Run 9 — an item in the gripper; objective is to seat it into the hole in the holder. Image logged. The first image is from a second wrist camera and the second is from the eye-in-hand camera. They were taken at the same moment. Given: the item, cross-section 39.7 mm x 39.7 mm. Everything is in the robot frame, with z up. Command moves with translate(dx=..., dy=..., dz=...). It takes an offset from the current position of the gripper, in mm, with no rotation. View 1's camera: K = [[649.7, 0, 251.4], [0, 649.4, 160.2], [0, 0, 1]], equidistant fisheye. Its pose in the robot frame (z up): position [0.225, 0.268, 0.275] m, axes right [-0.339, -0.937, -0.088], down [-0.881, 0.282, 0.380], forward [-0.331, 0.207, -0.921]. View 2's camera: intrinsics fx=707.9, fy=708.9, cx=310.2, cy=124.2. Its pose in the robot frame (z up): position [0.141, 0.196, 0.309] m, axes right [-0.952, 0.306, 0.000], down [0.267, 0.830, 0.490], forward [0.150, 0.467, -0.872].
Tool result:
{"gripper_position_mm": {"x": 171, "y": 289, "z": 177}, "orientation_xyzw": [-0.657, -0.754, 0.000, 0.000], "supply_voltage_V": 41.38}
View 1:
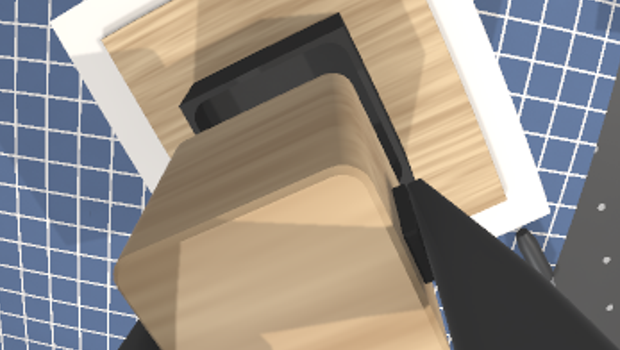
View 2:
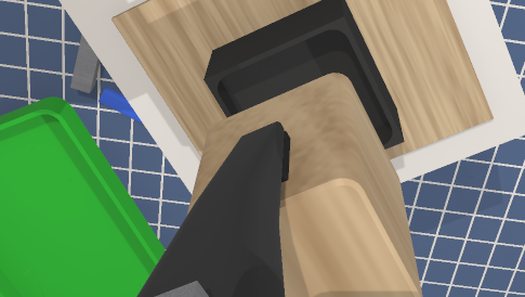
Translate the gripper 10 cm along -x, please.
translate(dx=-100, dy=0, dz=0)

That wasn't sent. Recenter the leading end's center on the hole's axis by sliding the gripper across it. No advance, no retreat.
translate(dx=0, dy=0, dz=0)
